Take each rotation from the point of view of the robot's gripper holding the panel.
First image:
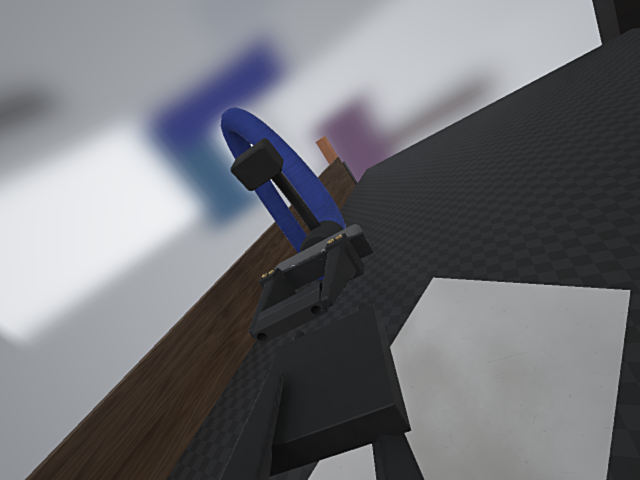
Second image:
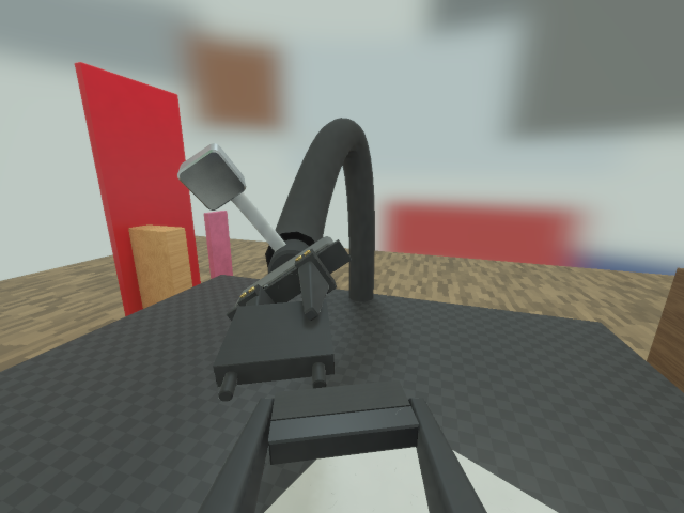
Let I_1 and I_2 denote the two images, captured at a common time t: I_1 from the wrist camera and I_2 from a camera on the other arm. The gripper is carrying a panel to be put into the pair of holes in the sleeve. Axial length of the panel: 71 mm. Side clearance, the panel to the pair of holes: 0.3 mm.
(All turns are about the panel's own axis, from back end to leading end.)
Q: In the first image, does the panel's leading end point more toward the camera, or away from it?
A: Away

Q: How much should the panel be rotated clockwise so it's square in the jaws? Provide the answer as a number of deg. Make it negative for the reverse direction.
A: 30

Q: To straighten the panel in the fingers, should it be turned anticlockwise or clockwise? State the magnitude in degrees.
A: 30° clockwise
